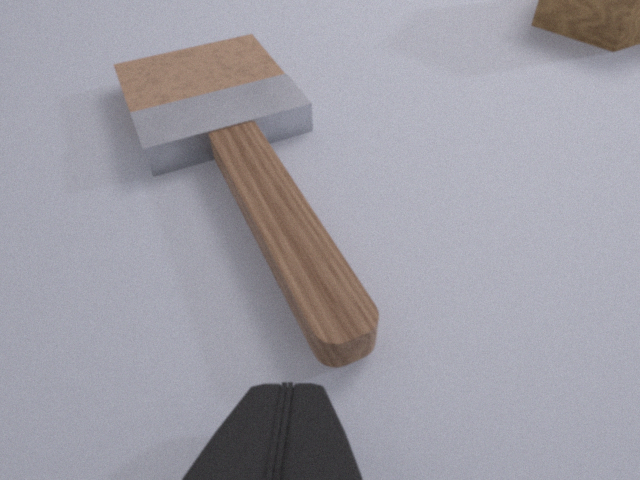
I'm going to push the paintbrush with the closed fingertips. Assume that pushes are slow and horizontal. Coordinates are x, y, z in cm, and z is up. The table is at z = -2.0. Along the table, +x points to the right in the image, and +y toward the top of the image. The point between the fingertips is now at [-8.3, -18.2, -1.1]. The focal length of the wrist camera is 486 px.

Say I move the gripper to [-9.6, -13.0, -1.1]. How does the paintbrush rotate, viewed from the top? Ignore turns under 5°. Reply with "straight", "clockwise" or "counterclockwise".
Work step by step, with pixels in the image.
The push goes from [287, 390] to [251, 230].
In the image, it goes mostly up.
The center of mass is at [228, 130]. Projected to the push's height, it's at [227, 124].
The push's line passes through the center of mass.
Pushing up, through the center of mass, slides it with almost no turn.
Answer: straight

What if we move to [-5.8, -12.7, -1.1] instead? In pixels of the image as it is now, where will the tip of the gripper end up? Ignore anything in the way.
[375, 221]
